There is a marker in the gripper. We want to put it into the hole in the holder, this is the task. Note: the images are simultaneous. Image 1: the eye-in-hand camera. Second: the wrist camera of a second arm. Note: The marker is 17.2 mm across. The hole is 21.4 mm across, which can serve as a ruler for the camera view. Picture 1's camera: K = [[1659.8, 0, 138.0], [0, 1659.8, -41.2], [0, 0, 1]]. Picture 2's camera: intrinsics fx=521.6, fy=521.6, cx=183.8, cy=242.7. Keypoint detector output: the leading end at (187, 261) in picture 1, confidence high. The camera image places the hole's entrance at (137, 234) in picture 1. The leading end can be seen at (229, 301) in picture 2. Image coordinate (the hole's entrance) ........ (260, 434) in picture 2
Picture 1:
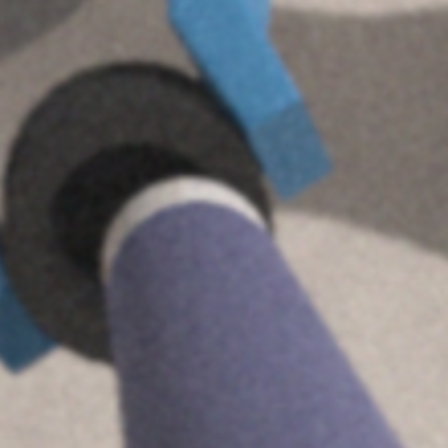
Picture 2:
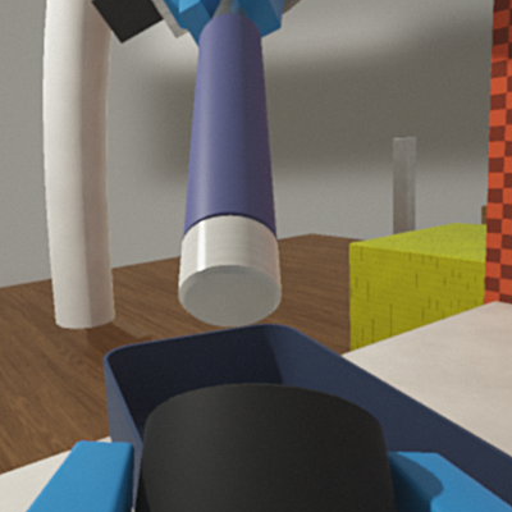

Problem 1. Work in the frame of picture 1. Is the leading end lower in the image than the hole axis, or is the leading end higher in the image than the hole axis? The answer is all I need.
higher
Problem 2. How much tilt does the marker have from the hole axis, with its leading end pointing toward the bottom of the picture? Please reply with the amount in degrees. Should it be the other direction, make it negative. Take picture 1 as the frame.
0.1
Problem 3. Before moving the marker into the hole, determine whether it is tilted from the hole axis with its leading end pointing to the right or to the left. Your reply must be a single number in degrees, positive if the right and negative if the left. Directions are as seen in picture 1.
-1.3
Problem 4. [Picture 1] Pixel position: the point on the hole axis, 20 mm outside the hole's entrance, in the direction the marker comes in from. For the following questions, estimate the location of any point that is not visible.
(142, 273)
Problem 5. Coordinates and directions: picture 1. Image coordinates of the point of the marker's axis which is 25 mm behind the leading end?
(208, 323)
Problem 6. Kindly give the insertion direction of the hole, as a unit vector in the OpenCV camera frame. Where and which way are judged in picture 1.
[-0.02, -0.03, 1.00]
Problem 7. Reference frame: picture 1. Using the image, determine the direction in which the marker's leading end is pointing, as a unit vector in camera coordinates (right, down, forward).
[-0.04, -0.03, 1.00]
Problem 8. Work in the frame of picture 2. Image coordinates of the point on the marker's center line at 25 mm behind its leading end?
(229, 198)
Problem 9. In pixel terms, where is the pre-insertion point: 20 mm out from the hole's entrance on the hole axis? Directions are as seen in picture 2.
(258, 312)
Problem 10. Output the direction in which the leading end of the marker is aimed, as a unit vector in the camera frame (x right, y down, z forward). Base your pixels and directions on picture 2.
[-0.06, 0.75, -0.66]
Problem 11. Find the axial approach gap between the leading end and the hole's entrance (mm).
22.3 mm
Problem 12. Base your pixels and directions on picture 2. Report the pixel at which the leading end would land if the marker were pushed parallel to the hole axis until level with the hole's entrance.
(225, 434)
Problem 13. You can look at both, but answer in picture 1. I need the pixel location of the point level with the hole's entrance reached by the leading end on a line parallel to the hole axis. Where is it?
(177, 220)
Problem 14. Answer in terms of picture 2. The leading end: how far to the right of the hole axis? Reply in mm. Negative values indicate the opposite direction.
-4.8
